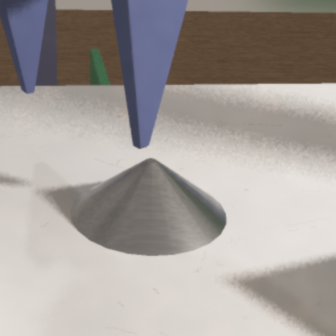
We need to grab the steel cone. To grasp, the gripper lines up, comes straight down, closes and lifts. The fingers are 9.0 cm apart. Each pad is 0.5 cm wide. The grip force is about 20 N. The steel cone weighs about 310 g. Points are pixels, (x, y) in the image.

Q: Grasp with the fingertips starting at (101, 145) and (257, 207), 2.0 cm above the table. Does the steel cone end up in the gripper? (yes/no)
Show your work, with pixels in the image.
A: Way in: clear.
The fingers overlap it by 0.5 cm from their tips.
They meet a corner or a slope.
That's too steep for friction to hold.
Answer: no
